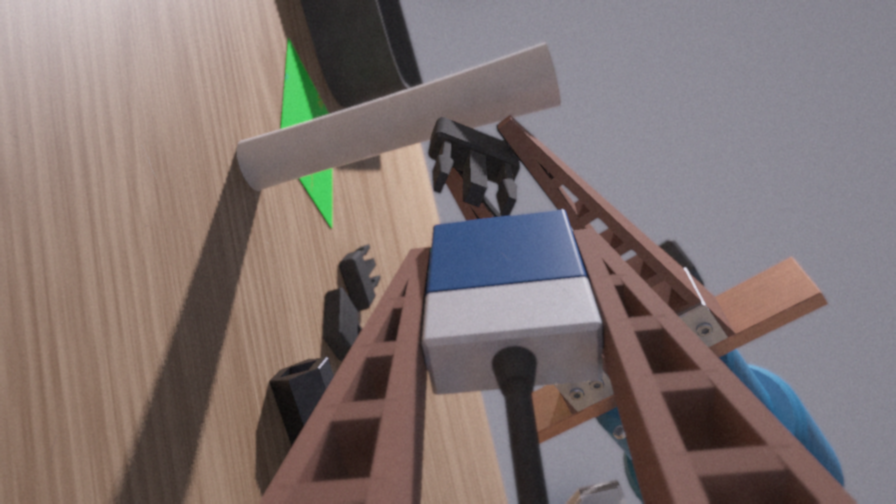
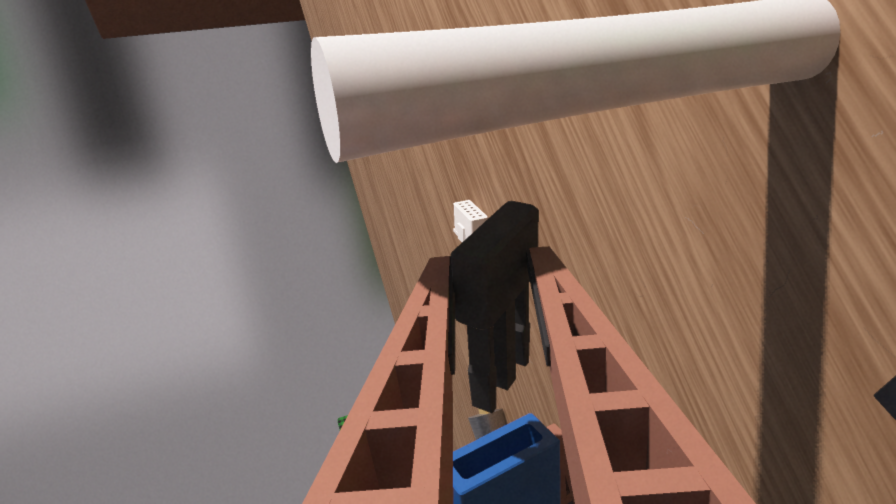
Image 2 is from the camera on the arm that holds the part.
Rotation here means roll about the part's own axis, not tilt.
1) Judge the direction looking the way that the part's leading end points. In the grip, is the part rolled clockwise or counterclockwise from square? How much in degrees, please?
31° clockwise

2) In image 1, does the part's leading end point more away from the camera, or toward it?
Toward

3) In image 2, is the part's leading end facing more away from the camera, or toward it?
Away

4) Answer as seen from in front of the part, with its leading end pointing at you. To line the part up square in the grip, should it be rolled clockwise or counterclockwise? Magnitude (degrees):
31° clockwise

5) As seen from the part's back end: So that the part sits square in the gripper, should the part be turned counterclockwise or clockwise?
Counterclockwise
